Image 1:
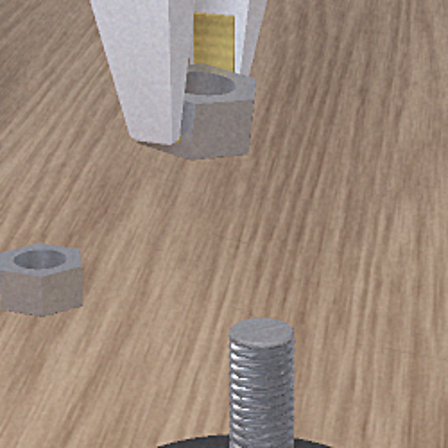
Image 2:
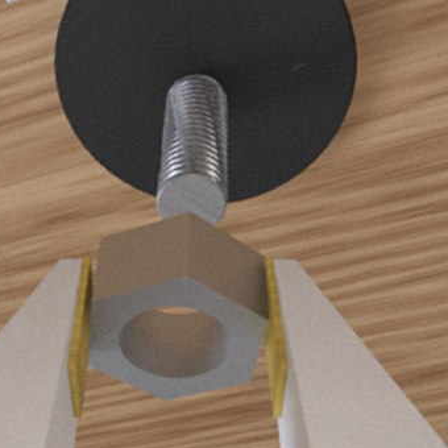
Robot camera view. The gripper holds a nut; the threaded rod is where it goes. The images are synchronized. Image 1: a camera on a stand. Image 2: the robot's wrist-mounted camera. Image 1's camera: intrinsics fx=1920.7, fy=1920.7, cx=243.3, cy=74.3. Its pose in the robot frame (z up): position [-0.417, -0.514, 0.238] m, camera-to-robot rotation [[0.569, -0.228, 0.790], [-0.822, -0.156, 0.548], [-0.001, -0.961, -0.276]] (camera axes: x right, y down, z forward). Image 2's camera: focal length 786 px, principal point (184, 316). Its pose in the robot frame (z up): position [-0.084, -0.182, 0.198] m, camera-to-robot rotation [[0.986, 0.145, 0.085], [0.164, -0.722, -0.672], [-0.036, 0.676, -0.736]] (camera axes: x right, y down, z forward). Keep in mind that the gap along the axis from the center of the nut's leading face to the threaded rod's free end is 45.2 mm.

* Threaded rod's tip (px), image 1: (261, 330)
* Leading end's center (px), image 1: (194, 138)
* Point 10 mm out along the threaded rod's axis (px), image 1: (261, 290)
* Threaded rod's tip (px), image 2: (191, 205)
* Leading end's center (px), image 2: (178, 279)
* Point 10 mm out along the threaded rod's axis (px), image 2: (190, 232)
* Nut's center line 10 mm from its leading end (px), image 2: (175, 326)
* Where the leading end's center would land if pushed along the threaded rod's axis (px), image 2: (187, 136)
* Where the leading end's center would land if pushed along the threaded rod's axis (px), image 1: (196, 319)
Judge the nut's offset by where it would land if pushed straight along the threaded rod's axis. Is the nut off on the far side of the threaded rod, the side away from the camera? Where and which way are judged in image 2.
No
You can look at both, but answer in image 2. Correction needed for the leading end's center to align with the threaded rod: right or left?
Right
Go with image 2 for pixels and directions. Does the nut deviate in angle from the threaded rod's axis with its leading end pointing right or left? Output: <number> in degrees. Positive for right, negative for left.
-0.6
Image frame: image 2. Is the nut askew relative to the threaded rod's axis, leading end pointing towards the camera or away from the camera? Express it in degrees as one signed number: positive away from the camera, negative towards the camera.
-5.9
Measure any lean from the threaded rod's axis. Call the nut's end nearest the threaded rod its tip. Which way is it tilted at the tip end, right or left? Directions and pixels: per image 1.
left
